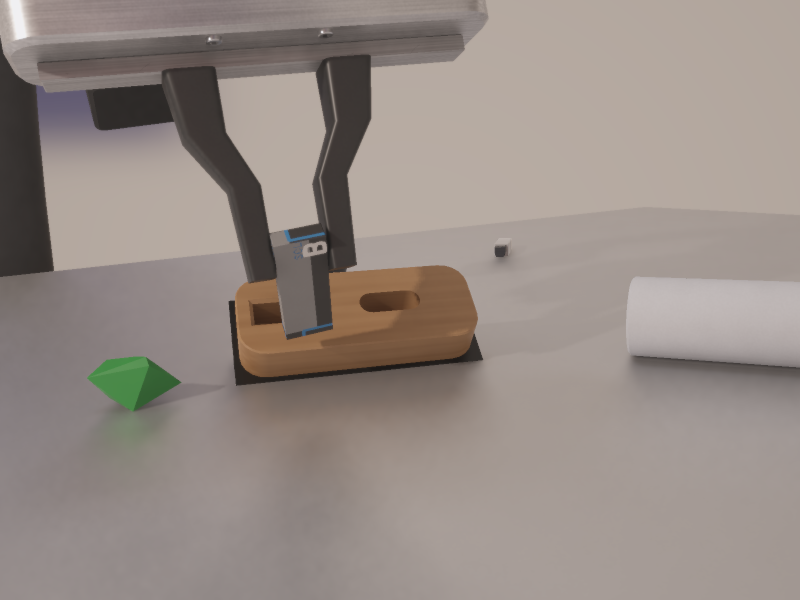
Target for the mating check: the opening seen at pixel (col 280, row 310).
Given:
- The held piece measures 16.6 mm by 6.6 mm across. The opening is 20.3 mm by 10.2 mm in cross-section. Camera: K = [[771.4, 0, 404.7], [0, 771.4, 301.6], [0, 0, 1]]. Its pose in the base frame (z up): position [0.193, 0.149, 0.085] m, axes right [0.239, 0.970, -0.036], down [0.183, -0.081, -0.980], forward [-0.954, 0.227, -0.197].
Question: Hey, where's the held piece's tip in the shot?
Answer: (307, 328)

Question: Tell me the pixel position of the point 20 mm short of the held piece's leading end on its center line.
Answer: (303, 289)

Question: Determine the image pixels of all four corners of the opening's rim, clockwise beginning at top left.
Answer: (252, 301), (305, 297), (309, 318), (254, 323)

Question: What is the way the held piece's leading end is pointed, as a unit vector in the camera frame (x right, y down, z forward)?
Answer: [-0.02, 0.68, 0.73]

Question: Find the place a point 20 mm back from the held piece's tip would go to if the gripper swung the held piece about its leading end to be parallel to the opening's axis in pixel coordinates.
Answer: (309, 291)

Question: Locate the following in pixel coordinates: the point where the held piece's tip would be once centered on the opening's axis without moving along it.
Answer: (280, 289)

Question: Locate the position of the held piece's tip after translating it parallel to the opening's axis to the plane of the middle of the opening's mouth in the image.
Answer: (307, 348)

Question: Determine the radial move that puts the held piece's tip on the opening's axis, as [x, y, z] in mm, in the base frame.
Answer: [-14.6, -7.6, 12.2]

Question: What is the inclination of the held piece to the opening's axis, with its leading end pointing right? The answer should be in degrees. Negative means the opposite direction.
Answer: 6

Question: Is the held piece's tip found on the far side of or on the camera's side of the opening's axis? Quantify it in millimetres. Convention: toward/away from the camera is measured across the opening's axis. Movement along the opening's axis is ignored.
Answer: 17.8 mm to the camera's side

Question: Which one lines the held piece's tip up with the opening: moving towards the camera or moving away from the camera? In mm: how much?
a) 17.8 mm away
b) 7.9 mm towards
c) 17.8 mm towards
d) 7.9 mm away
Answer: a

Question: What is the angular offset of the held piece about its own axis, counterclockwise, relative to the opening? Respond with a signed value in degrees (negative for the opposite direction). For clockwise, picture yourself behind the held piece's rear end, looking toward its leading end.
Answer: 6

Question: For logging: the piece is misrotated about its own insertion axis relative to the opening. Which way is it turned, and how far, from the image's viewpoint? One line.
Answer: counterclockwise 6 degrees

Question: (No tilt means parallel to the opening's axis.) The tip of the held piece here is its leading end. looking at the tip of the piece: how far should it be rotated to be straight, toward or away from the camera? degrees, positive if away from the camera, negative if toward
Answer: +4°

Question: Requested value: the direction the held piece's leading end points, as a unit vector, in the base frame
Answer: [-0.58, 0.09, -0.81]

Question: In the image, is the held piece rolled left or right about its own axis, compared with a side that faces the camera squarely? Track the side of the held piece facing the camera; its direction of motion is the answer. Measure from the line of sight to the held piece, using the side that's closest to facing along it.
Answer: Right

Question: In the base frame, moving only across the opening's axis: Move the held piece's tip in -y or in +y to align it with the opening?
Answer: -y

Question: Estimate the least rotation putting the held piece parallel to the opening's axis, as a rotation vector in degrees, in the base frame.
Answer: [-4, 4, 3]
